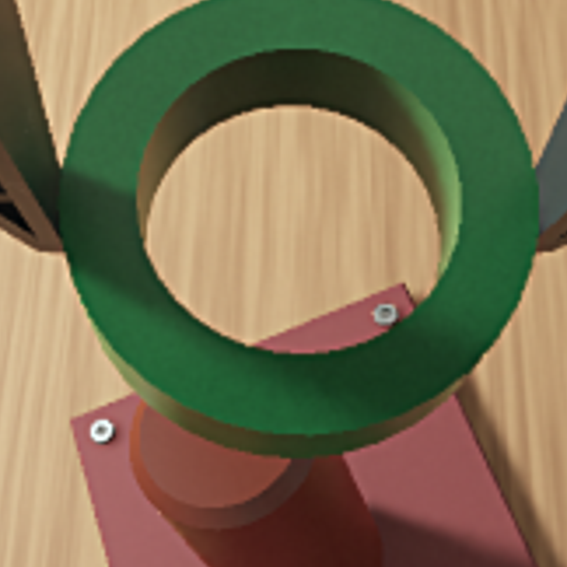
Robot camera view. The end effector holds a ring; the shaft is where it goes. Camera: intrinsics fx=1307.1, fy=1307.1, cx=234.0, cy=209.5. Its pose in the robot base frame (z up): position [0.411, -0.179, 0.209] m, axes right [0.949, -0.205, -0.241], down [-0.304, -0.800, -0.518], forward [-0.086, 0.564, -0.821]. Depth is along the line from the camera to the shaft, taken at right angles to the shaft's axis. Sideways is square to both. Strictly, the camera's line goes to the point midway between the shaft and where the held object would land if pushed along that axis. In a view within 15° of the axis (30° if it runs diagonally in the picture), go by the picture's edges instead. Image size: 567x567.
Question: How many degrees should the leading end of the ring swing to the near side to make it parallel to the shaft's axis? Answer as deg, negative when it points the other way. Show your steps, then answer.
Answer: Leading end at (292, 240)
10 mm back along its center line: (296, 213)
If it were straight, that would be at (274, 196)
The difference has a component of 22.0 px to the near side
At about 7.36 px/mm, that's 22.0 / 7.36 = 3.0 mm
Its rear end leans asin(3.0 / 10) = 17° that way, so its leading end points to the far side
So: 17
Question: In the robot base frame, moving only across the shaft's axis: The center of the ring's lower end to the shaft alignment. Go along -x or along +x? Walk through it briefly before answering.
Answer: Move right ≈ -18.3 mm, along [0.98, 0.20, 0.00]
Move to the far side ≈ -9.9 mm, along [-0.20, 0.98, 0.00]
x: -18.3 × 0.98 + -9.9 × -0.2 = -16.0 mm
So: -x
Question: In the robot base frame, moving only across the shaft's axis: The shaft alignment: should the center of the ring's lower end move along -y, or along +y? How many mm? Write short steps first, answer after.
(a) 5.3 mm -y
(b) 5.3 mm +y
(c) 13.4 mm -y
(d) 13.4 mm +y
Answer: Move right ≈ -18.3 mm, along [0.98, 0.20, 0.00]
Move to the far side ≈ -9.9 mm, along [-0.20, 0.98, 0.00]
y: -18.3 × 0.2 + -9.9 × 0.98 = -13.4 mm
So: c
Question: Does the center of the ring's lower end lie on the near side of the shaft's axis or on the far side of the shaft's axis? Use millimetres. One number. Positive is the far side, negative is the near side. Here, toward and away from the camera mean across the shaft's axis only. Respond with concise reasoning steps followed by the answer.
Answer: Leading end at (292, 240), shaft at (219, 426)
Gap along the axis ≈ 14.7 mm
Pushed straight on, it lands at (315, 297)
Its miss has a component of 69.4 px to the far side
Scale that way ≈ 7.01 px/mm
Offset = 69.4 / 7.01 = 9.9 mm
So: 9.9
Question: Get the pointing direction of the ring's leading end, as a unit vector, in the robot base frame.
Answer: [-0.18, 0.27, -0.95]
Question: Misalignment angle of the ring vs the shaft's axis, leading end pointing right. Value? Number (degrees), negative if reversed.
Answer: -7
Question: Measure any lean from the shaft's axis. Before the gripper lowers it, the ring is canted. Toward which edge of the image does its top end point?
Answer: Right
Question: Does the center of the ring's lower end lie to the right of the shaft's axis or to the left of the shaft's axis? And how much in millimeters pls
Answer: right, 18.3 mm
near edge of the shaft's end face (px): (252, 497)
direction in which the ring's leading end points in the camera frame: [0.00, 0.33, 0.94]
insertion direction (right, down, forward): [0.24, 0.52, 0.82]
